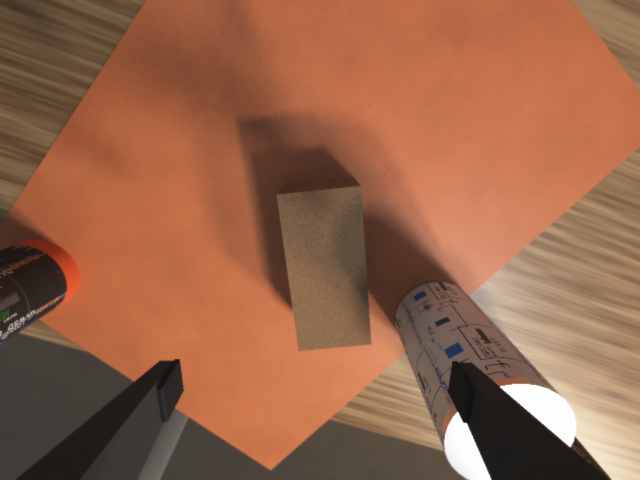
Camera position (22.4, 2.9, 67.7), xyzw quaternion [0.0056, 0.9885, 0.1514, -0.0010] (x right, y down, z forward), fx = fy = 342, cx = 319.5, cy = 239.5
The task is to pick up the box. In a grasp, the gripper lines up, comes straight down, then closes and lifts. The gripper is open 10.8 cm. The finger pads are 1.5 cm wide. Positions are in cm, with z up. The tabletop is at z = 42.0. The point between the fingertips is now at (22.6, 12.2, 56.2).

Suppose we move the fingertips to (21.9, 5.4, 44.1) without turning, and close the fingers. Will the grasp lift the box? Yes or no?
No
